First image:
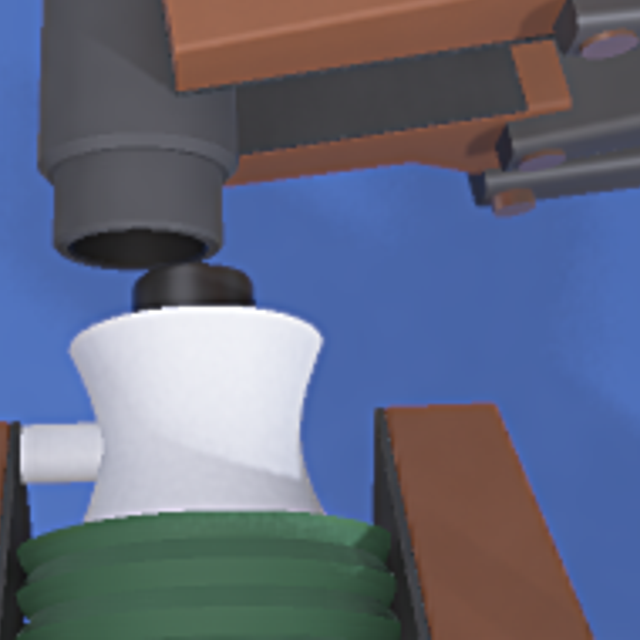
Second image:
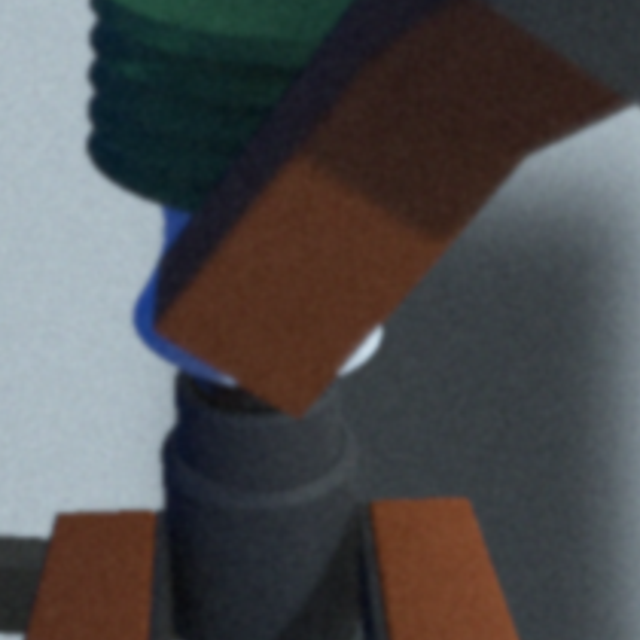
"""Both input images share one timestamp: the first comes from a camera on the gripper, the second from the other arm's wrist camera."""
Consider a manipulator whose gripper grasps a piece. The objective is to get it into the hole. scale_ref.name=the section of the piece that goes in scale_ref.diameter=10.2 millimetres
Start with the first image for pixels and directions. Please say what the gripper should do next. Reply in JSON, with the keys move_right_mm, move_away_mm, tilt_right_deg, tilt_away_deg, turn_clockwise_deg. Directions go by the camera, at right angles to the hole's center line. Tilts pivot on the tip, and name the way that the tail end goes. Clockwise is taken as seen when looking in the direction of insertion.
{"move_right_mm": -4.5, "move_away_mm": -0.1, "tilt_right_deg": -1, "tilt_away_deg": 5, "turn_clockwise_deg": 0}
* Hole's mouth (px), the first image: (138, 249)
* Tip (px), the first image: (192, 283)
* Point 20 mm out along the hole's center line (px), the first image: (139, 510)
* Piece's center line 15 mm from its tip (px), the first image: (201, 476)
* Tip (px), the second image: (252, 373)
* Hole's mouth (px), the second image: (255, 376)
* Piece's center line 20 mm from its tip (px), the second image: (265, 150)
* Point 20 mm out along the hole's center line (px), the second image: (246, 160)
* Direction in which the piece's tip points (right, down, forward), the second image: [-0.04, 0.96, 0.28]
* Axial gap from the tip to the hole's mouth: 3 mm
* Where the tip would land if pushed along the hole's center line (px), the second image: (254, 404)
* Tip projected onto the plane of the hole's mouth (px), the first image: (191, 249)
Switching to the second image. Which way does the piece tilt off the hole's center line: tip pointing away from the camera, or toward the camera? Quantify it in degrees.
Away, 1.4°
